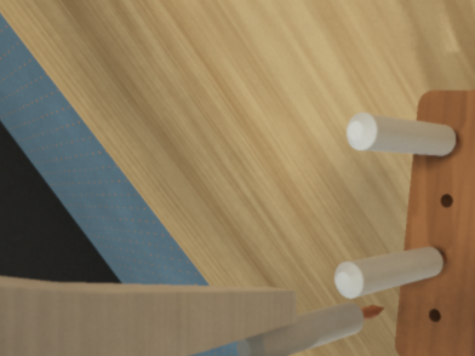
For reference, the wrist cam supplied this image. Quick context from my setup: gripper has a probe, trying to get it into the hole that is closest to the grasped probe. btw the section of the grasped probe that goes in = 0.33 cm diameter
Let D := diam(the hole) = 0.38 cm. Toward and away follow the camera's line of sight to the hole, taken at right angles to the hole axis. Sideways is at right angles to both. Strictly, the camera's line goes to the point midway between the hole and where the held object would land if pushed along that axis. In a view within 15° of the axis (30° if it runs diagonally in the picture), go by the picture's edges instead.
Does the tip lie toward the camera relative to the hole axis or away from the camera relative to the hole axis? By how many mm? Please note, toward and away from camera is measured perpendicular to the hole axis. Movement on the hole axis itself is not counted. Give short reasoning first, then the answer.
Tip at [383, 308], hole at [434, 315]
Gap along the axis ≈ 11.6 mm
Pushed straight in, it lands at [406, 300]
Its miss has a component of 21.0 px away from the camera
Scale that way ≈ 2.96 px/mm
Offset = 21.0 / 2.96 = 7.1 mm
Answer: 7.1 mm away

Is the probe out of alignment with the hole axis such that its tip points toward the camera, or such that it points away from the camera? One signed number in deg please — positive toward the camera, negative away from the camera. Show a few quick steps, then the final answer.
If it were straight, the probe would be seen about 37° from end-on
It's seen about 33° from end-on
Its back end leans 37 - 33 = 4° toward the camera, so its tip points away from the camera
Answer: -4

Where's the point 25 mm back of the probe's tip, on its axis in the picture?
[327, 324]

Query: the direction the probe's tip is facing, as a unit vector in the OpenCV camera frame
[0.64, 0.01, 0.77]

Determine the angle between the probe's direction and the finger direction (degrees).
0

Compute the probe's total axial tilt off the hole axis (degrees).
4
